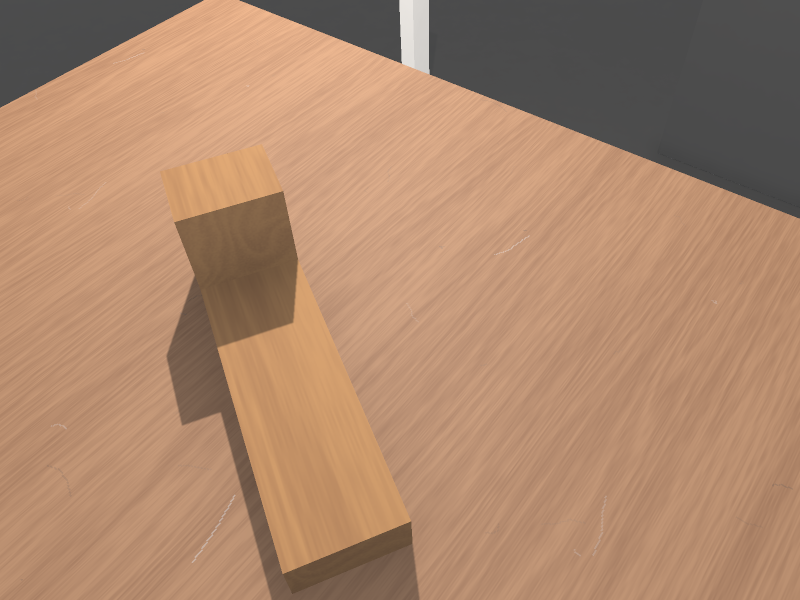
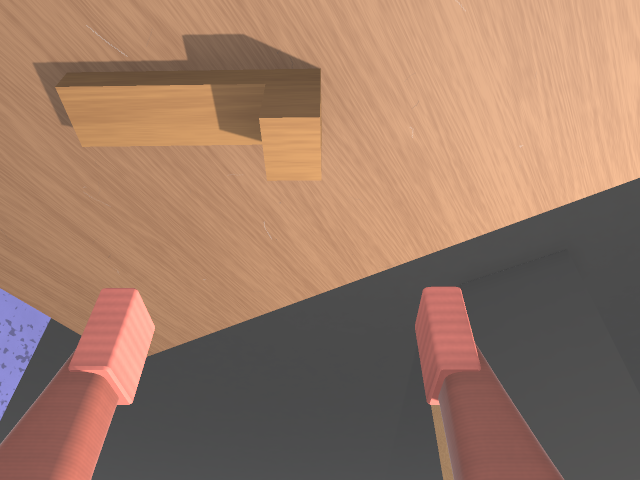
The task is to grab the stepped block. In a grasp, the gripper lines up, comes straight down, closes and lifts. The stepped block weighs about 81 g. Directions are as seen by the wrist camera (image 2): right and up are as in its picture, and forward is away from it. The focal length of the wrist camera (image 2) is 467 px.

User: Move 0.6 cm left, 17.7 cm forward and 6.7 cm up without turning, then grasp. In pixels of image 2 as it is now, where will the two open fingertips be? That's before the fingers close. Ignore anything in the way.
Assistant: (246, 153) and (345, 152)

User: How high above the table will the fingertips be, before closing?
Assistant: 2.2 cm

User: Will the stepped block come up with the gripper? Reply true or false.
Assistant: true
